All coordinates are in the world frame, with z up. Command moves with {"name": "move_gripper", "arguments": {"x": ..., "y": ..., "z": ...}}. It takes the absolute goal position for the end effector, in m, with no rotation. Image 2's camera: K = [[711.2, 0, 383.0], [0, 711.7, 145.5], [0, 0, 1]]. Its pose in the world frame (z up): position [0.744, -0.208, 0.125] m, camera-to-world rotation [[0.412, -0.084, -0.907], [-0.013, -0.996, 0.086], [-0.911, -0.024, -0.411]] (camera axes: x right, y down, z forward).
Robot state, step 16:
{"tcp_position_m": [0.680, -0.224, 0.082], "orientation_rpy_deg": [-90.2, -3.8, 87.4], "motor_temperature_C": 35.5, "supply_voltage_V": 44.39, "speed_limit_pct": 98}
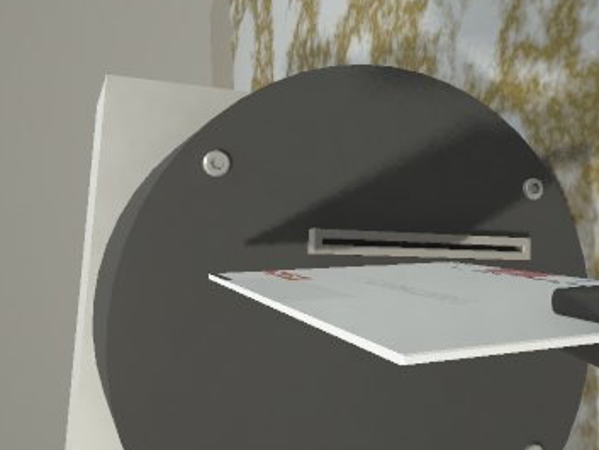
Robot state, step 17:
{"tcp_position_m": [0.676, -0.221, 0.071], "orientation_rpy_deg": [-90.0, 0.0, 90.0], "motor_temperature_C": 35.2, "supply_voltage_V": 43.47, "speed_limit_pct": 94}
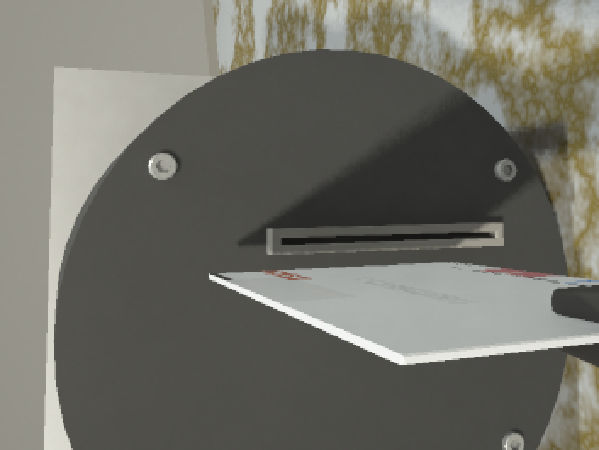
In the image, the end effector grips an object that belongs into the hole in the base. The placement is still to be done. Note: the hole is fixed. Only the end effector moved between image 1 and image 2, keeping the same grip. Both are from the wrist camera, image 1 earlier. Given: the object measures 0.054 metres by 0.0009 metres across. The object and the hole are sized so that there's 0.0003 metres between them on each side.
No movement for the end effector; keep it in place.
{"name": "move_gripper", "arguments": {"x": 0.676, "y": -0.221, "z": 0.071}}
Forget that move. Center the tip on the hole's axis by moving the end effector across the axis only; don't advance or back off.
{"name": "move_gripper", "arguments": {"x": 0.676, "y": -0.215, "z": 0.054}}
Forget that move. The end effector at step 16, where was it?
[0.680, -0.224, 0.082]
